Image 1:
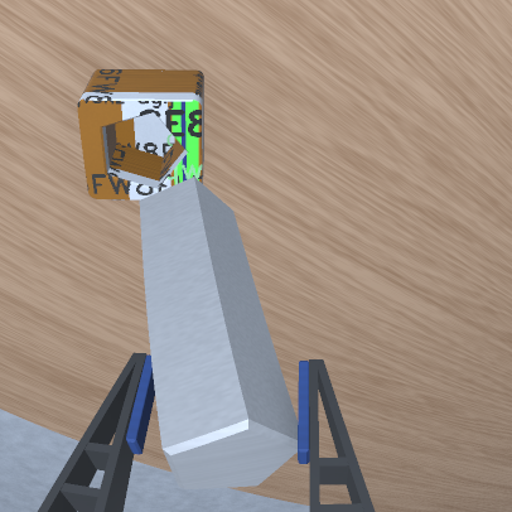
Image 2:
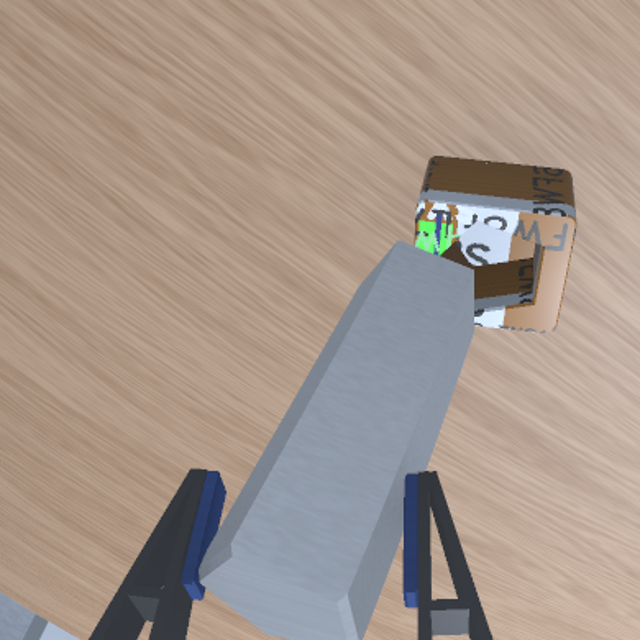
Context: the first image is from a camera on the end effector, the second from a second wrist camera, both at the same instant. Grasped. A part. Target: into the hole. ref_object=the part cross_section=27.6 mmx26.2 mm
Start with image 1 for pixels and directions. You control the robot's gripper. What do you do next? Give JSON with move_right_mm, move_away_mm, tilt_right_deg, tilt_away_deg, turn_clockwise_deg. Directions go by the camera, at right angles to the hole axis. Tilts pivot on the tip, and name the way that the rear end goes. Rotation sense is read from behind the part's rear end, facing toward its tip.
{"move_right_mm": -15.6, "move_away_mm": -5.5, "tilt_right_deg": -8, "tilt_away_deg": 2, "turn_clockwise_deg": 5}
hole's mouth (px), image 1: (141, 153)
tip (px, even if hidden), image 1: (183, 215)
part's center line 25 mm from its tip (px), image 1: (193, 274)
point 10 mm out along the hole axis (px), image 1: (137, 170)
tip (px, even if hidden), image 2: (423, 291)
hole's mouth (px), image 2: (489, 271)
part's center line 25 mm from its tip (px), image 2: (388, 367)
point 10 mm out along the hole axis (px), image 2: (487, 296)
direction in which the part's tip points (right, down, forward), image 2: [0.27, -0.47, 0.84]
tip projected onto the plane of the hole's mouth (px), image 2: (434, 238)
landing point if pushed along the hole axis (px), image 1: (187, 175)
